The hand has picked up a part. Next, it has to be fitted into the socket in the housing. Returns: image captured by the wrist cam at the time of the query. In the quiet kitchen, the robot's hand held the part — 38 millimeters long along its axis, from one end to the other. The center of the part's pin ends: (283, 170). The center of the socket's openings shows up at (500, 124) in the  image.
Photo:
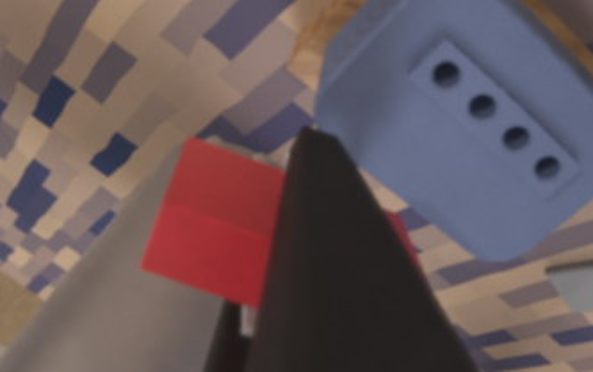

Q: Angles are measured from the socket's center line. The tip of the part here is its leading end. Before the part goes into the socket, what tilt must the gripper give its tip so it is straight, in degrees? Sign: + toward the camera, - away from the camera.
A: +11.2°
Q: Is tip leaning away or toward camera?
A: away
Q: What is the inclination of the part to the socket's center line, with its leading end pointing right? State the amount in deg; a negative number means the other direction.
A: -9.3
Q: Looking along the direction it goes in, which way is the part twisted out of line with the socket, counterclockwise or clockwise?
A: It's twisted 16.8° counterclockwise out of line.
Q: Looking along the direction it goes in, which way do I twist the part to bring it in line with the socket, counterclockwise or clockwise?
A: Twist it 16.8° clockwise.
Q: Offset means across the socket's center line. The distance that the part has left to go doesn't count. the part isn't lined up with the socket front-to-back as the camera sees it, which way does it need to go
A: forward, toward the camera
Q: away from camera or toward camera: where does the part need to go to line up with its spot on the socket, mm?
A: toward camera, 7 mm
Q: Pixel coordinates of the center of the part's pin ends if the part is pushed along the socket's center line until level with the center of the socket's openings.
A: (284, 166)
